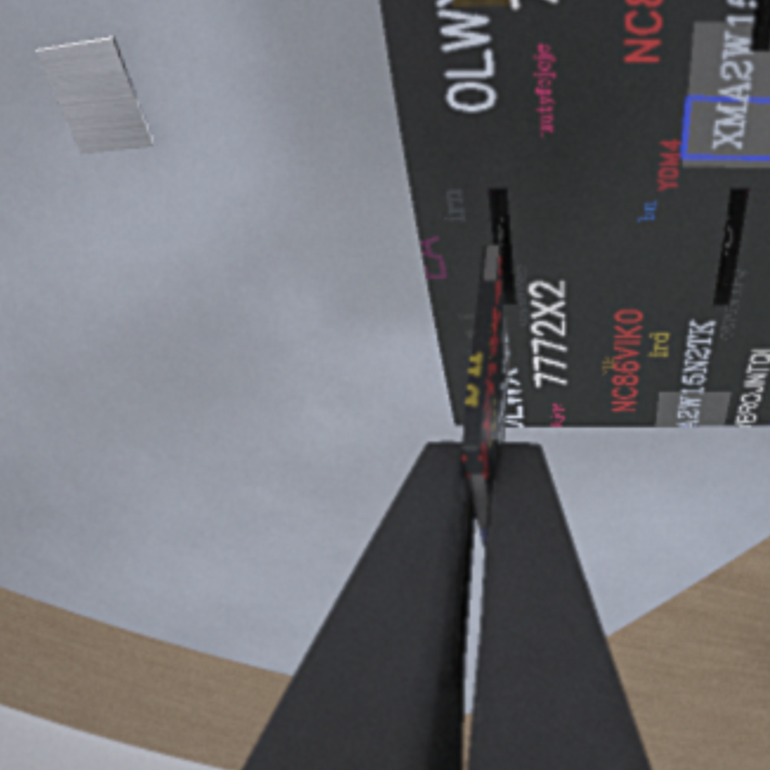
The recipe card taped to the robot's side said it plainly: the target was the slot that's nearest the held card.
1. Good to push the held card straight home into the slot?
Yes. It's lined up and straight, so push it straight in.
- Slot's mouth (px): (503, 250)
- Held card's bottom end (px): (497, 305)
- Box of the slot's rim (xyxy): [487, 187, 516, 305]
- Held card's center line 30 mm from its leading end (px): (482, 488)
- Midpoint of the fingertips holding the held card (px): (486, 453)
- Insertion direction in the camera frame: [0.00, -0.74, 0.67]
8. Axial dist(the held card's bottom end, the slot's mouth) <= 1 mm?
No
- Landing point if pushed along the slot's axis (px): (502, 249)
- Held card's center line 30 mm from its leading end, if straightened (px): (482, 488)
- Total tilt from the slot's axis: 0°
